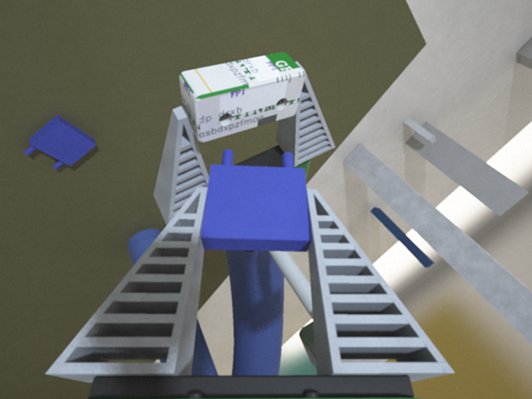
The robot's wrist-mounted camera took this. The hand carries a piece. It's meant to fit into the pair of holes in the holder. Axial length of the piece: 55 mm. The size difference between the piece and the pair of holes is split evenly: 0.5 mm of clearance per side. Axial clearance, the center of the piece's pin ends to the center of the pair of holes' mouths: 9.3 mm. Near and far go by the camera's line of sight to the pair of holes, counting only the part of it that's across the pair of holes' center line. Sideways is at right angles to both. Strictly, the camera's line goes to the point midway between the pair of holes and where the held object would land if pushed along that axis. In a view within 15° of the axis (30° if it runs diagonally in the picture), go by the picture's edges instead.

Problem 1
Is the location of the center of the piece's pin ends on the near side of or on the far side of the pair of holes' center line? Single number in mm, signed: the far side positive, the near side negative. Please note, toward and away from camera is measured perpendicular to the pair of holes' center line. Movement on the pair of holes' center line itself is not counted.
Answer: 17.7
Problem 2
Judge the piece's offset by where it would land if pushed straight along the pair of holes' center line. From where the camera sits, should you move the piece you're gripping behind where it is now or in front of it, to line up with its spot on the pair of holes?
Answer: In front
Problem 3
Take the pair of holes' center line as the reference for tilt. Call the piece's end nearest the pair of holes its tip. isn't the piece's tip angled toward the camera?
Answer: no
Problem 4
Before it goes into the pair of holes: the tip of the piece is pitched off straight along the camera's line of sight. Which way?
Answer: Away from the lens
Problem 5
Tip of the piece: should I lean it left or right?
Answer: Left.
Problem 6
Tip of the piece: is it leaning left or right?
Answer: Right.
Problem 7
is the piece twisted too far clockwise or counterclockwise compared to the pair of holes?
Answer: counterclockwise
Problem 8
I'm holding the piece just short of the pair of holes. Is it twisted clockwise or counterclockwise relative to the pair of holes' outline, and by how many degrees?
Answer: Counterclockwise, 3 degrees.
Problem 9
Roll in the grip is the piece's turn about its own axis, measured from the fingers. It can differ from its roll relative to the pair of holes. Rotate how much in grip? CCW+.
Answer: +2°
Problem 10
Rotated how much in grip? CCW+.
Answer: -2°
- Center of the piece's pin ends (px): (257, 153)
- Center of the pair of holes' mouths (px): (254, 111)
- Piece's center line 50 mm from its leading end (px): (256, 235)
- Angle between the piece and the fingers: 0 deg
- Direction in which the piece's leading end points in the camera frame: [-0.01, -0.80, 0.59]
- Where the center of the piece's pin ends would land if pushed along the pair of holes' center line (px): (249, 142)
